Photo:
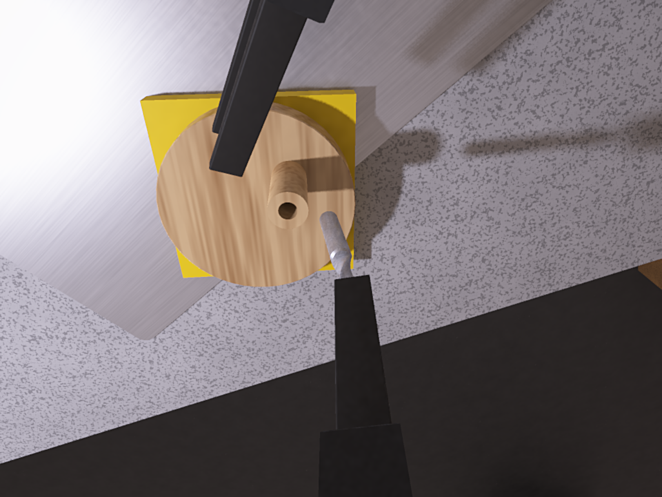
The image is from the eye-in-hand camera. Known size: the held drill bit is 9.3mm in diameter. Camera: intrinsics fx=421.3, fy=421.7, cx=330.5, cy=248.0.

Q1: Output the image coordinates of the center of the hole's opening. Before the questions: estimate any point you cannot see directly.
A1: [287, 211]
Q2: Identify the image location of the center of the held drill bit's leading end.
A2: [328, 218]
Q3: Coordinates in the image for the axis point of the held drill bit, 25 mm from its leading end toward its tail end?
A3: [336, 242]
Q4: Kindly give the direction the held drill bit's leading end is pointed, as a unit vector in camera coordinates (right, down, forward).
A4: [-0.15, -0.50, 0.85]
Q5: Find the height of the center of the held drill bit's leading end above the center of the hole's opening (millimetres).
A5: 5
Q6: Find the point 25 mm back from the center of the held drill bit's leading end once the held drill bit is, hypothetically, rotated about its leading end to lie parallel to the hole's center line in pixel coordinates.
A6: [331, 244]
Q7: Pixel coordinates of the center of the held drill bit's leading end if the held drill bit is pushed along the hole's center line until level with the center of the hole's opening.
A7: [327, 214]
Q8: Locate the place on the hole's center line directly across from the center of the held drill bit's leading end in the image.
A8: [287, 215]
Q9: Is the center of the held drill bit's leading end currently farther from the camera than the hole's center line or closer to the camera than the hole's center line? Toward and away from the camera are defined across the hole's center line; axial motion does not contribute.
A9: farther
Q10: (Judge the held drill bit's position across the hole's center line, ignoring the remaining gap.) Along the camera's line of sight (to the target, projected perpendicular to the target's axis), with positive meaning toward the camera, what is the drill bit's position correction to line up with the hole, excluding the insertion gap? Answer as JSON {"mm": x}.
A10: {"mm": 3}
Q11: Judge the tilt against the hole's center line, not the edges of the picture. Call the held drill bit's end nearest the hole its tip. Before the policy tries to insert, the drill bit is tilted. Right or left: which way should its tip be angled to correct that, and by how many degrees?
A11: Right, 5 degrees
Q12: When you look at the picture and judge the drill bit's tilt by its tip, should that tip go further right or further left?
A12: The tip should go further right.
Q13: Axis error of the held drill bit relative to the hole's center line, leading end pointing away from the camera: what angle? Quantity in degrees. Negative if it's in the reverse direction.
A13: +2
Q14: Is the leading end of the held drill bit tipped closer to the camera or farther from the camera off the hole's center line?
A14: farther
